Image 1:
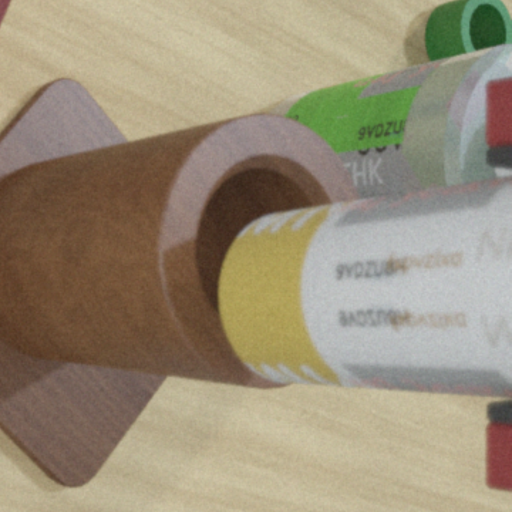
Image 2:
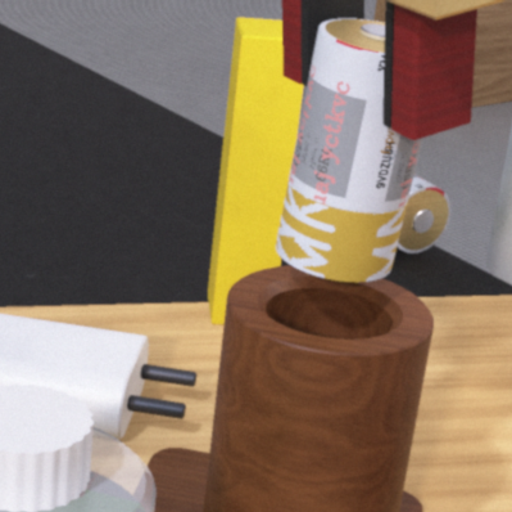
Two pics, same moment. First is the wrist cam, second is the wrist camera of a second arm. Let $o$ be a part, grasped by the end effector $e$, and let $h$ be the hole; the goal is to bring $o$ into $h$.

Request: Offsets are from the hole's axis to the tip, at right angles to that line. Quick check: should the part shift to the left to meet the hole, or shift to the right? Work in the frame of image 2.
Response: It should shift to the right.

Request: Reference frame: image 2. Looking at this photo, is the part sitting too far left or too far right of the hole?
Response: It's sitting too far left.

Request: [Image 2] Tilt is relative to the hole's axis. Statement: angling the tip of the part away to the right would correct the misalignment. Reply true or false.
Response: true

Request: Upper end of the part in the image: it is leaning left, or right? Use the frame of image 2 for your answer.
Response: right

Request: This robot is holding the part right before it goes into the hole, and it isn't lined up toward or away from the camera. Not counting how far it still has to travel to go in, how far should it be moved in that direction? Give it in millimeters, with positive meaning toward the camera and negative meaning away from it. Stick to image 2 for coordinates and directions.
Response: +9 mm

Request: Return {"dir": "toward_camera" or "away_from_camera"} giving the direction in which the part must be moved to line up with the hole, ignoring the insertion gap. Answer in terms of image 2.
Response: {"dir": "toward_camera"}

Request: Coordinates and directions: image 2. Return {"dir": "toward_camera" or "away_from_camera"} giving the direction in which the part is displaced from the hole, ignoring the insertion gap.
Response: {"dir": "away_from_camera"}
